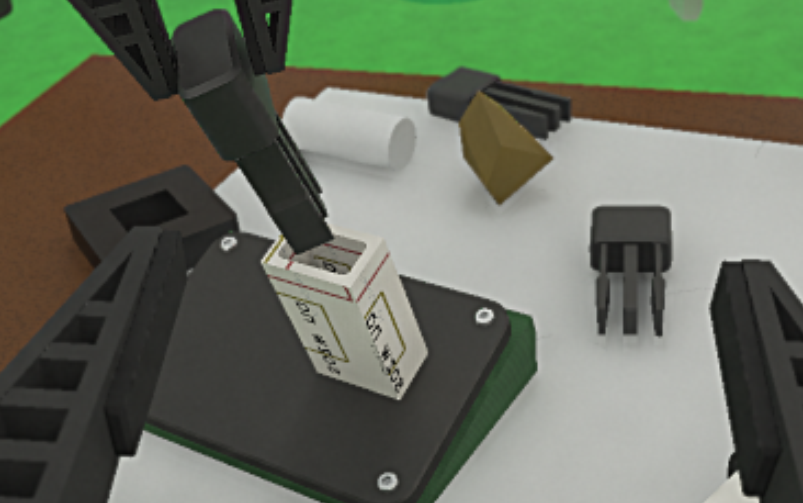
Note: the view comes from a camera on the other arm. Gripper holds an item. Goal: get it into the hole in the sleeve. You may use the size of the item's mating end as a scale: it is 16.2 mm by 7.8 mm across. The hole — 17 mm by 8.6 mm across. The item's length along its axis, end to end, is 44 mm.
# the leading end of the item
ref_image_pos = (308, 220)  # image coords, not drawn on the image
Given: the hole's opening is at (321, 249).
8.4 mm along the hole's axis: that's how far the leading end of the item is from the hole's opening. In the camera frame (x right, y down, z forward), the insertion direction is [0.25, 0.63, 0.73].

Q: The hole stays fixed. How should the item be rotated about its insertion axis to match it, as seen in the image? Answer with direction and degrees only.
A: counterclockwise 48 degrees
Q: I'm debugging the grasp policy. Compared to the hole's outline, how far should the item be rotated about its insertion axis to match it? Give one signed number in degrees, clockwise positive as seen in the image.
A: -48°
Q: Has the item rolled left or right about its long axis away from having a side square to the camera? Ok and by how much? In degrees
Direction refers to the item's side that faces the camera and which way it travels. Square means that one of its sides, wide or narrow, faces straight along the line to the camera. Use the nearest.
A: left, 12°
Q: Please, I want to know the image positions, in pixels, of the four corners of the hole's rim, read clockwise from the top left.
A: (297, 224), (369, 243), (346, 276), (275, 256)
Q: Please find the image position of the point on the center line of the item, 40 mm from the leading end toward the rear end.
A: (212, 64)
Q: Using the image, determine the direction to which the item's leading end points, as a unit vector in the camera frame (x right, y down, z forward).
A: [0.34, 0.60, 0.73]
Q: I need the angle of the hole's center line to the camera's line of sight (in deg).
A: 45°
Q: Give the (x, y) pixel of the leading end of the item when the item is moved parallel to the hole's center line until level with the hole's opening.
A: (322, 250)
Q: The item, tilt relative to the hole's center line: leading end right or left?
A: right
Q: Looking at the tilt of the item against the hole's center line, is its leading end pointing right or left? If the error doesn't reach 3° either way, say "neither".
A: right
